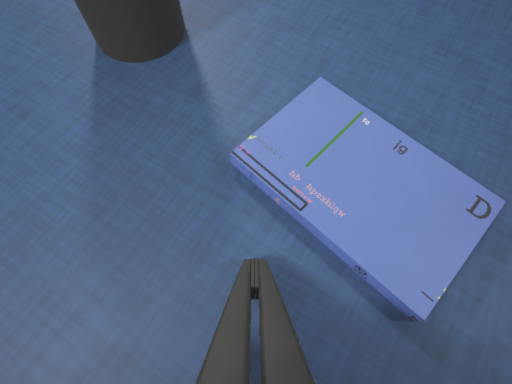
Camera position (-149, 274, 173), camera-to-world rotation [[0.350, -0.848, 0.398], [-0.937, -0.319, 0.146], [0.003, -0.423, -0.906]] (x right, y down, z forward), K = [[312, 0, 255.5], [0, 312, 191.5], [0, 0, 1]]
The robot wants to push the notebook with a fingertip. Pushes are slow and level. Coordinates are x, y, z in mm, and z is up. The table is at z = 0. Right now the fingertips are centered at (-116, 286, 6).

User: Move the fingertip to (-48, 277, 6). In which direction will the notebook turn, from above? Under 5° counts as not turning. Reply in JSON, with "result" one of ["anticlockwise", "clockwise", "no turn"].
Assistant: {"result": "clockwise"}

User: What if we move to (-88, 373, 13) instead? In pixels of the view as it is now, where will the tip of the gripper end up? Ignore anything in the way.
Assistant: (133, 165)

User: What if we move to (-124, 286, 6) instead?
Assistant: (249, 279)
